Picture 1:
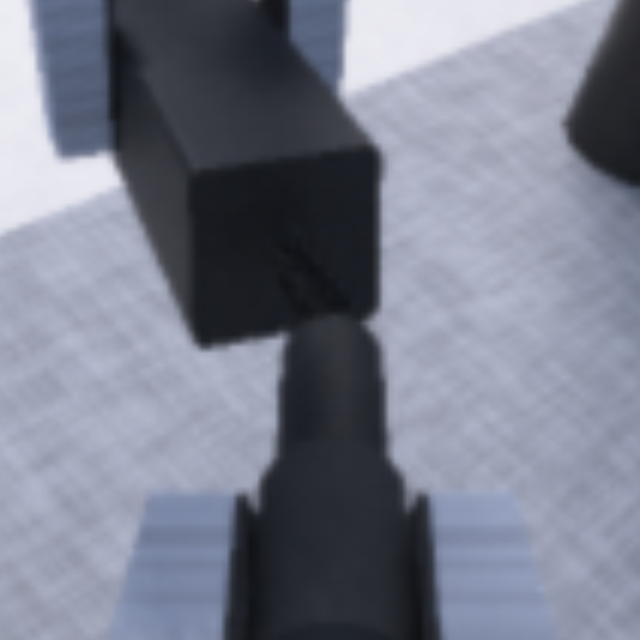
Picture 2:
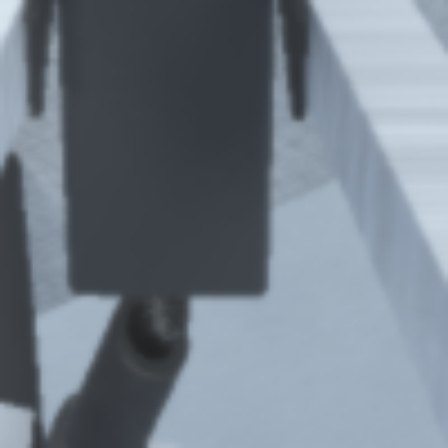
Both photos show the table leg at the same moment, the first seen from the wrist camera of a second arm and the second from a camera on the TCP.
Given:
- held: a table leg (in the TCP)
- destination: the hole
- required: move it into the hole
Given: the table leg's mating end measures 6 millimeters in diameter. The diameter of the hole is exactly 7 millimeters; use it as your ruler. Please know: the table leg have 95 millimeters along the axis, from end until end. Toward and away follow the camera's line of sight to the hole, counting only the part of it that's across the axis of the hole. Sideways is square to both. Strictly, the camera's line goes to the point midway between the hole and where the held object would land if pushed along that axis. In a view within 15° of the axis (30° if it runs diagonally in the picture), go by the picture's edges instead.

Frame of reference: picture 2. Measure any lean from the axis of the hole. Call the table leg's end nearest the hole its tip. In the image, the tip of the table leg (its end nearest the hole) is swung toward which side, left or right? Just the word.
right

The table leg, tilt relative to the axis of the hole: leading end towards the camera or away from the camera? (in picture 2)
Away

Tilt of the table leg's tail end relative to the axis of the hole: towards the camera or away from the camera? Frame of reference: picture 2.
Towards
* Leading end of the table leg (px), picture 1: (342, 339)
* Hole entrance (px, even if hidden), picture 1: (332, 358)
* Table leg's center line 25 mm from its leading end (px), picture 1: (275, 228)
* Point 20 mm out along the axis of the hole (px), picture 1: (332, 260)
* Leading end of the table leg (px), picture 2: (168, 315)
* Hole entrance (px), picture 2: (151, 331)
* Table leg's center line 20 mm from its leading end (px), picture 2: (167, 199)
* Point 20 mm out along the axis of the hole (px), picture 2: (200, 222)
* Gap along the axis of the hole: 3.5 mm
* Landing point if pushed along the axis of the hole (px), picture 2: (159, 334)
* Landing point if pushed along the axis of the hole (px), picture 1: (343, 358)
